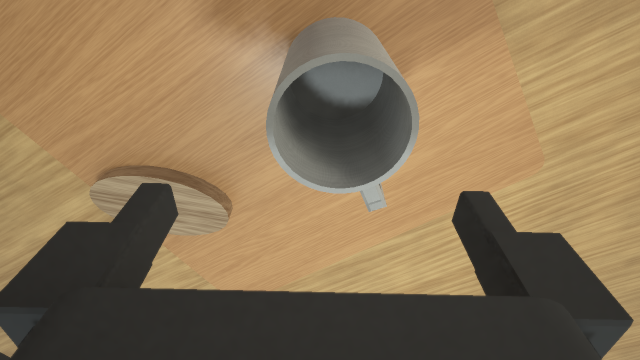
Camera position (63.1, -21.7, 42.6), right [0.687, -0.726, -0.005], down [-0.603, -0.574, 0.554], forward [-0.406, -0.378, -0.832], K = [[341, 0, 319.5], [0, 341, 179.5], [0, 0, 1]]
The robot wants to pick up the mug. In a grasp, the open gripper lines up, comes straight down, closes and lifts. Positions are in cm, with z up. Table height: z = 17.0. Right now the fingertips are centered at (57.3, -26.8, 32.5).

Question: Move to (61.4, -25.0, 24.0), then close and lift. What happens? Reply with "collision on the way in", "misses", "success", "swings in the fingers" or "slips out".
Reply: slips out

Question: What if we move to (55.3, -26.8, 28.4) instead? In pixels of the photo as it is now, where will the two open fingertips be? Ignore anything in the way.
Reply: (183, 174) and (394, 179)
